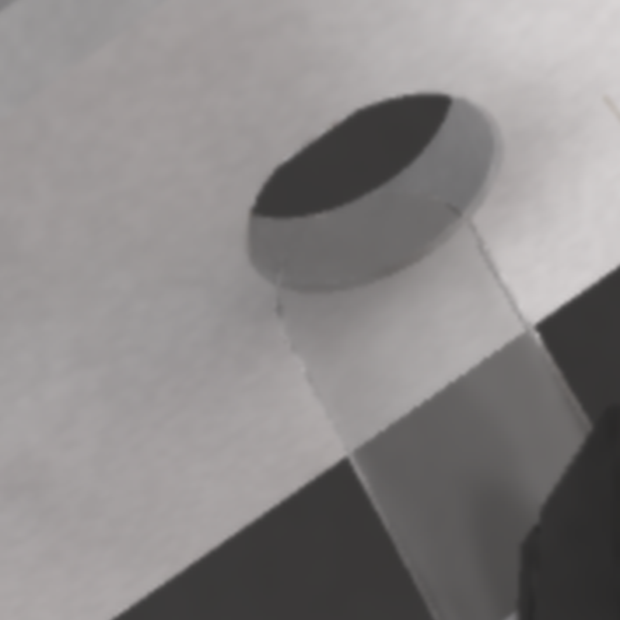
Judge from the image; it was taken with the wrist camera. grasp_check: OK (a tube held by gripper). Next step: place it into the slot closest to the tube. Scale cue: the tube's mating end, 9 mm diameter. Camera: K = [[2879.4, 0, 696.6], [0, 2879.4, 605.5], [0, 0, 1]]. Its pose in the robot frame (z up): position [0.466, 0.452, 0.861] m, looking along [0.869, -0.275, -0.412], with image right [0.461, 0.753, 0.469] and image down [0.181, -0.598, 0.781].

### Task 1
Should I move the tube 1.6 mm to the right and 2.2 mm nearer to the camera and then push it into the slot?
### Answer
Not yet. Swing the tube's tail end 3° further from the camera, pivoting on its tip. Then make that move, and push it straight in.

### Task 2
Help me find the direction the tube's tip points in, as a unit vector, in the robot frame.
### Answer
[0.05, -0.01, -1.00]

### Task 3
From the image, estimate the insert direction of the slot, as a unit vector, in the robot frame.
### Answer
[0.00, 0.00, -1.00]

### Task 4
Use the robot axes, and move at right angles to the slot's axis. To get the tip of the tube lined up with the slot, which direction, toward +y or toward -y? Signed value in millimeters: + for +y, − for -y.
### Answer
2.2

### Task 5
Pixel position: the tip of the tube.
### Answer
(368, 261)

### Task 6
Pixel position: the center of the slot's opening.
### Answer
(376, 195)

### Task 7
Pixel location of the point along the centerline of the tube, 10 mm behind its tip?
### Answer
(469, 441)

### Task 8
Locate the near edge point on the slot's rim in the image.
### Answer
(336, 125)

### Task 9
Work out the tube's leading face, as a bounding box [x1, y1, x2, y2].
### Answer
[277, 190, 458, 329]

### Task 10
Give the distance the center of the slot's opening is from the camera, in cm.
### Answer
11.9 cm

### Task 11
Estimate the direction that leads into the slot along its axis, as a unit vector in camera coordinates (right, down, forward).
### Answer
[-0.47, -0.78, 0.41]

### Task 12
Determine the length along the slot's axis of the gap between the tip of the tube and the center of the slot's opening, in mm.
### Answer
1.1 mm

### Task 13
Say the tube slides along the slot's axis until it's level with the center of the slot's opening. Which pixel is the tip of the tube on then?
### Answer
(356, 241)
